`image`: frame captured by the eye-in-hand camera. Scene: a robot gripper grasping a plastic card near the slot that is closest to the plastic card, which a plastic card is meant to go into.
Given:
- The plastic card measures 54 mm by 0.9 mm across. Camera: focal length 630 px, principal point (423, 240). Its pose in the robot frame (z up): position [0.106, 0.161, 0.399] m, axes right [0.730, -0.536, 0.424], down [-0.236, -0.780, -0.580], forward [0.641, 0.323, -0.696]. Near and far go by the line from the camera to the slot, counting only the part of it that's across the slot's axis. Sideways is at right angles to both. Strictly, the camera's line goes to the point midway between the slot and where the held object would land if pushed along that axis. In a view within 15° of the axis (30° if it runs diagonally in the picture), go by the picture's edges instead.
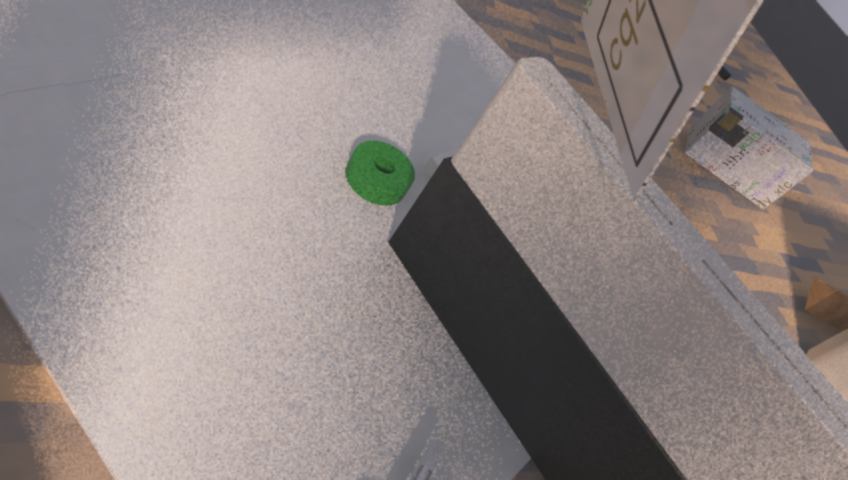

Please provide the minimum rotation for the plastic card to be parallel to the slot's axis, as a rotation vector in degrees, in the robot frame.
[3, 28, 0]
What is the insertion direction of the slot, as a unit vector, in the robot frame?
[0.00, 0.00, -1.00]
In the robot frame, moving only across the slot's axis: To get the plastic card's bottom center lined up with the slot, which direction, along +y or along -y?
-y
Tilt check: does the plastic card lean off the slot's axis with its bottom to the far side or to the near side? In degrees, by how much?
far side, 26°
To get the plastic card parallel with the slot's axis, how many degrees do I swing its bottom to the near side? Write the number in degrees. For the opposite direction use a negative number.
26
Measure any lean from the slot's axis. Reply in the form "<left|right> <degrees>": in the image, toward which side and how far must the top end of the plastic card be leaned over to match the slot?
right 11
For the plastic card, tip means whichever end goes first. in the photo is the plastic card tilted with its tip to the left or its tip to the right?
right
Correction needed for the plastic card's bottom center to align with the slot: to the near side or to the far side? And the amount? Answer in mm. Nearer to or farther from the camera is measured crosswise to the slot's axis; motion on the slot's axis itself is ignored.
far side, 8.3 mm
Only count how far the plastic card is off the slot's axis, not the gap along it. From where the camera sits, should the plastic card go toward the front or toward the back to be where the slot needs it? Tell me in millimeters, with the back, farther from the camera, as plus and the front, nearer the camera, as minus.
+8.3 mm
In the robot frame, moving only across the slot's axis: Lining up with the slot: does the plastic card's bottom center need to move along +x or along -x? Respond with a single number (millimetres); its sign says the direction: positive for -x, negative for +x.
-10.1
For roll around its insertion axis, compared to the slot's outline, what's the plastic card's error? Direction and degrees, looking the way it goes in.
Clockwise 27°
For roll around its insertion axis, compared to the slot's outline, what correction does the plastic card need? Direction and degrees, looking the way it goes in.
Counterclockwise 27°
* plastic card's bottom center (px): (606, 103)
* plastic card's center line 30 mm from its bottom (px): (647, 9)
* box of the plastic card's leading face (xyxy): [581, 24, 635, 194]
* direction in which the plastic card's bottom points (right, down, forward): [-0.01, 0.44, 0.90]
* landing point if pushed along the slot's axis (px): (574, 141)
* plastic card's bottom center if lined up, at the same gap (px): (637, 110)
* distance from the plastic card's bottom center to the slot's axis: 10.7 mm
